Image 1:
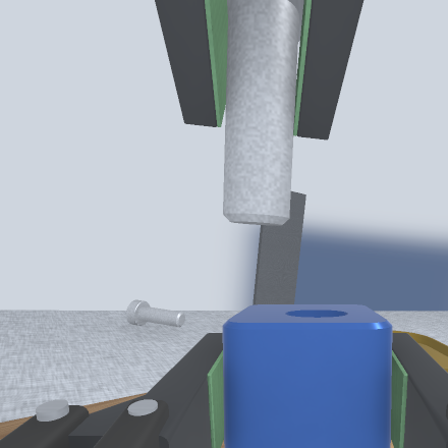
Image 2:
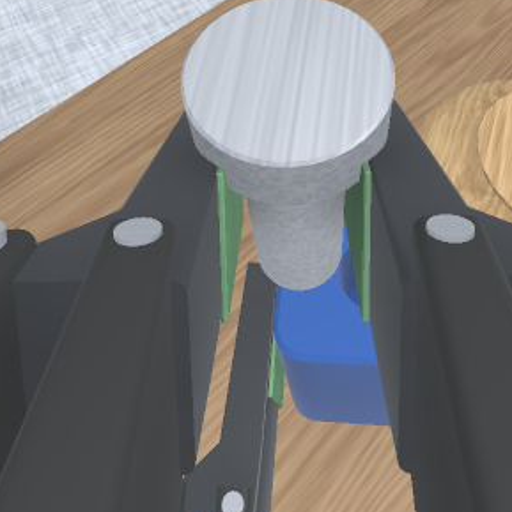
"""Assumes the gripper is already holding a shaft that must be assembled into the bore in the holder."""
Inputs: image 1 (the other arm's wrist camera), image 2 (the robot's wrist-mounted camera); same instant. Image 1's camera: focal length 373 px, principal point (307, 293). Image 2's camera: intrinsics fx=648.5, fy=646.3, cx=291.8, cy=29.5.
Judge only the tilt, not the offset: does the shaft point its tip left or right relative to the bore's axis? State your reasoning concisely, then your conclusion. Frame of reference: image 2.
Tip at (299, 251)
50 mm back along its center line: (290, 118)
If it were straight, that would be at (273, 100)
The difference has a component of 16.4 px right
At about 6.64 px/mm, that's 16.4 / 6.64 = 2.5 mm
Its back end leans asin(2.5 / 50) = 3° that way, so its tip points left
=> left

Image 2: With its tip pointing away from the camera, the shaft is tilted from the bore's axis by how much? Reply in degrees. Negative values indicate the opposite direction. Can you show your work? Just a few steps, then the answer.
Tip at (299, 251)
50 mm back along its center line: (290, 118)
If it were straight, that would be at (273, 100)
The difference has a component of 17.7 px toward the camera
At about 5.28 px/mm, that's 17.7 / 5.28 = 3.4 mm
Its back end leans asin(3.4 / 50) = 4° that way, so its tip points away from the camera
=> +4

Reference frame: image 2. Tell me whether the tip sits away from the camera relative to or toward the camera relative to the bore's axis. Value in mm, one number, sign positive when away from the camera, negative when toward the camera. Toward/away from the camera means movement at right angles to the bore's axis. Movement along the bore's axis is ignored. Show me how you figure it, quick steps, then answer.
Image 2: tip at (299, 251), bore at (377, 272)
Image 1: tip at (256, 223), bore at (316, 313)
Let g be the gap along the axis, d the offset away from image 2's camera, and s the offset to the right in image 2
s ≈ -16.7 mm
In image 2 it looks 3.3 mm out along the axis: 0.41 g + 0.91 d + 0.11 s = 3.3
In image 1 it looks 23.5 mm out along the axis: 0.99 g + 0.12 d + 0.02 s = 23.5
Solving: g = 24.7 mm, d = -5.5 mm
=> -5.5
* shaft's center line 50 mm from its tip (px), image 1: (264, 17)
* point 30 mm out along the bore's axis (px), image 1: (316, 207)
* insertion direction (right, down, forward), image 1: [0.00, 1.00, 0.07]
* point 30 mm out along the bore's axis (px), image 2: (378, 209)
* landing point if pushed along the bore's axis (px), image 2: (308, 299)
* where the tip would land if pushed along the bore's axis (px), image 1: (257, 316)

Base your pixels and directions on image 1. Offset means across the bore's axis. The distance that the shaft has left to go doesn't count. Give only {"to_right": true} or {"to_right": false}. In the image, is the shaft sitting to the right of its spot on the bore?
{"to_right": false}

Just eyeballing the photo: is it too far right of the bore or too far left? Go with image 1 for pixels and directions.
It's too far left.
